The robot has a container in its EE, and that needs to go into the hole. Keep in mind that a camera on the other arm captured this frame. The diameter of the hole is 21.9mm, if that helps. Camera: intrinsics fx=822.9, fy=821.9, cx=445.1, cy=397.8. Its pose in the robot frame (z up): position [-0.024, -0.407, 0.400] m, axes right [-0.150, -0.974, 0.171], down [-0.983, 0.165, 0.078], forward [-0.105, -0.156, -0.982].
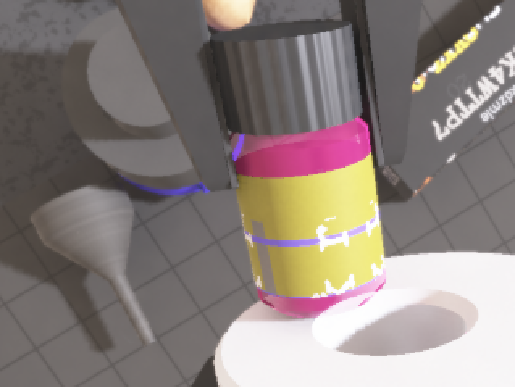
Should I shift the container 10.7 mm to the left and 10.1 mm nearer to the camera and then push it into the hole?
No. That move goes the wrong way. Shift the container 10.7 mm to the right and 10.1 mm nearer to the camera. Then push it straight in.
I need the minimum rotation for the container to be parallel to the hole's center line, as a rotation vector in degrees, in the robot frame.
[0, 2, -1]
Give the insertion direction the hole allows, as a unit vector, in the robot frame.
[-0.92, 0.00, -0.39]
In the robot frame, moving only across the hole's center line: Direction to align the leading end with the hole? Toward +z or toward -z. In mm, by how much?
+z, 10.0 mm
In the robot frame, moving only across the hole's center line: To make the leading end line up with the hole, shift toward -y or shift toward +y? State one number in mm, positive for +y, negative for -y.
-9.9
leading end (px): (324, 295)
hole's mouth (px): (395, 319)
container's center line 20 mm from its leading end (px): (304, 174)
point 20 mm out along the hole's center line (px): (381, 191)
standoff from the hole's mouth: 1.4 mm
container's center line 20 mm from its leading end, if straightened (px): (305, 173)
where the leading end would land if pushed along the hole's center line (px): (325, 303)
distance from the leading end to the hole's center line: 14.7 mm
